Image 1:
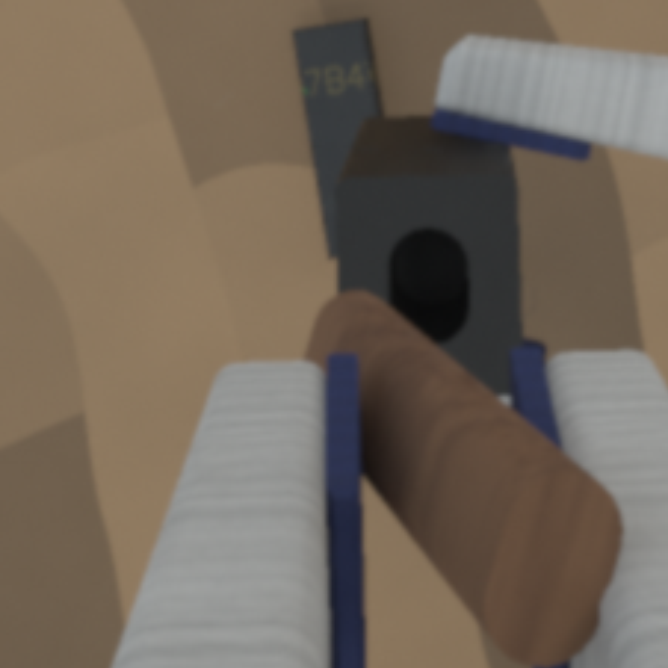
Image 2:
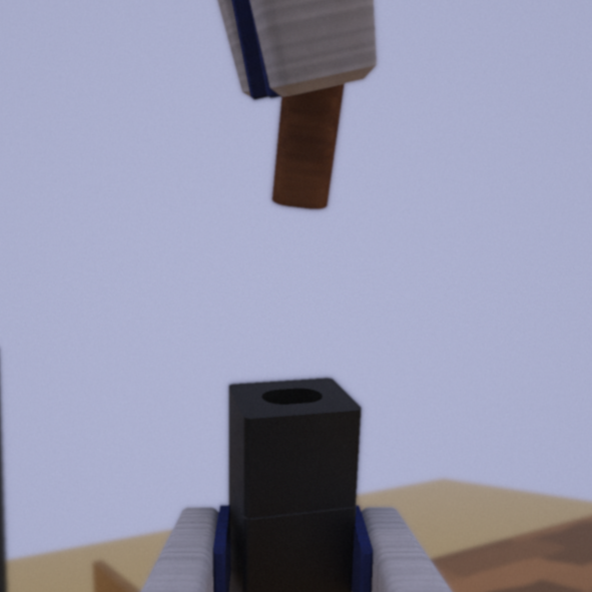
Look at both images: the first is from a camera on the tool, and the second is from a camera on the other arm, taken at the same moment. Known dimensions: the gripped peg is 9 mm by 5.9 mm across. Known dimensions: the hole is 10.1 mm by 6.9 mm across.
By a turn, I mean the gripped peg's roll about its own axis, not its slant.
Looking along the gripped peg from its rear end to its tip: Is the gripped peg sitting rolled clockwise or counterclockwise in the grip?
clockwise
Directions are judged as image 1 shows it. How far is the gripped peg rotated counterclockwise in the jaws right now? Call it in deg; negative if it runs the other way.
-19
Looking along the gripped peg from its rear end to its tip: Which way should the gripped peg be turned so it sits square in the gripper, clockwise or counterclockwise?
counterclockwise
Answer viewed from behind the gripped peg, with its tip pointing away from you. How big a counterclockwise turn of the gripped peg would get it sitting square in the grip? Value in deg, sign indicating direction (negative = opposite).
+19
